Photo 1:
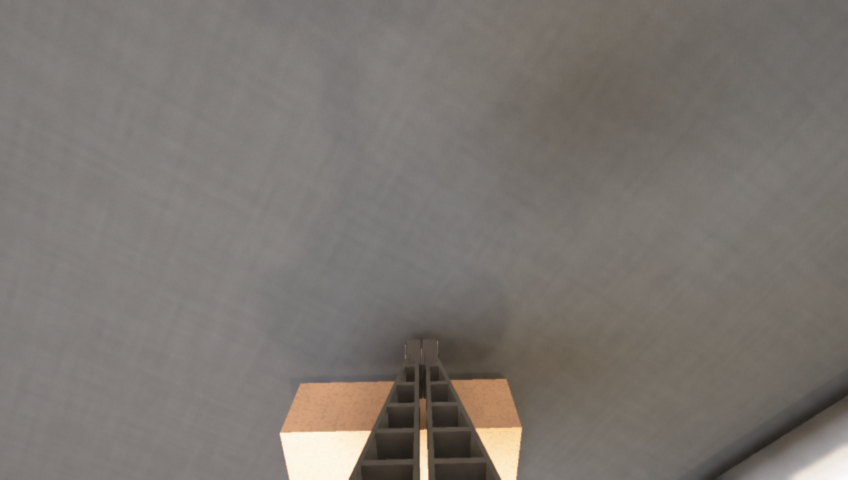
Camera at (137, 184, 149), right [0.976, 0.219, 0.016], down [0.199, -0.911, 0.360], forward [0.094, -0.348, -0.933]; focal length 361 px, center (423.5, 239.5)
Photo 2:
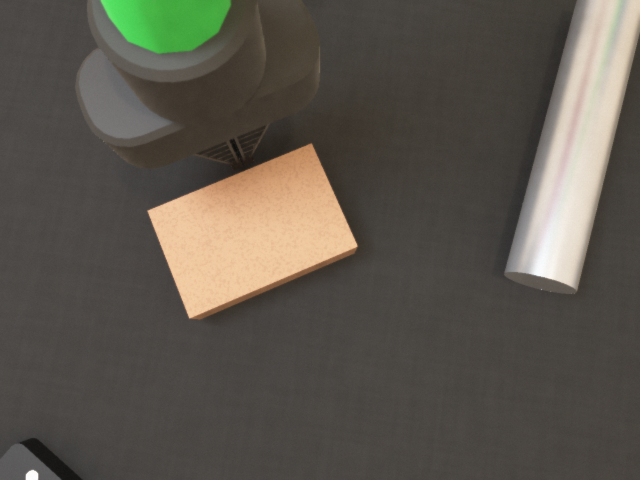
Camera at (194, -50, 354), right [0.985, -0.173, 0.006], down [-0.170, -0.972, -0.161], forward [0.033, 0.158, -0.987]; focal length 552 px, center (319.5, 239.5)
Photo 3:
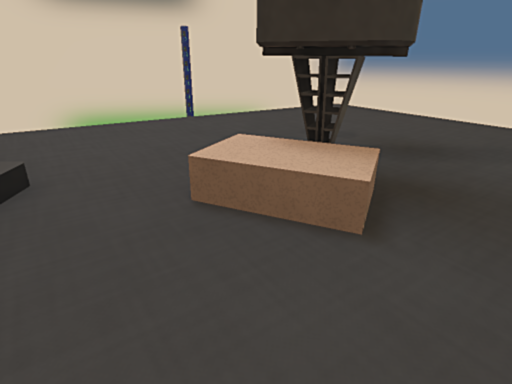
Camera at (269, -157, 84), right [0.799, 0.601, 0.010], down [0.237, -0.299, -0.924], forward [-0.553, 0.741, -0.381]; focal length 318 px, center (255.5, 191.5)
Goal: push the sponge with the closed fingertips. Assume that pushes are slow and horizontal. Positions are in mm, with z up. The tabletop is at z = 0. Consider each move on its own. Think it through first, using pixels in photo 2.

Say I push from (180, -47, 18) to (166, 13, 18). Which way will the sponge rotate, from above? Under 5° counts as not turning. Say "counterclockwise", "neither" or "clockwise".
Center of mass: (254, 232)
Path: (293, 328) to (254, 235)
Looking along the push, its line passes 1 mm left of the center of mass.
That leaves almost no lever to turn it.
Answer: neither

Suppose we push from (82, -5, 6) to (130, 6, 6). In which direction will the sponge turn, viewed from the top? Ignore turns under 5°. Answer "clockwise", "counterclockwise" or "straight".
Center of mass: (254, 232)
Path: (128, 289) to (201, 258)
The line of the push goes through the center of mass.
That leaves almost no lever to turn it.
Answer: straight

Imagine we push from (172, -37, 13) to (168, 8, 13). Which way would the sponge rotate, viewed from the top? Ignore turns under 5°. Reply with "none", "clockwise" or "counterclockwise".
Center of mass: (254, 232)
Path: (277, 315) to (258, 244)
The line of the push goes through the center of mass.
That leaves almost no lever to turn it.
Answer: none

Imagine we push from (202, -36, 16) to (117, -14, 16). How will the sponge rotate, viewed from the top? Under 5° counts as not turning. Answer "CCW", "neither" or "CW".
Center of mass: (254, 232)
Path: (324, 304) to (181, 292)
Looking along the push, its line passes 41 mm left of the center of mass.
Pushing on the left turns it clockwise.
Answer: CW

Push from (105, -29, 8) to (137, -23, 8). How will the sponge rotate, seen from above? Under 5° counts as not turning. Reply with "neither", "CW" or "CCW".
Center of mass: (254, 232)
Path: (167, 321) to (218, 302)
Looking along the push, its line passes 32 mm right of the center of mass.
Pushing on the right turns it counterclockwise.
Answer: CCW
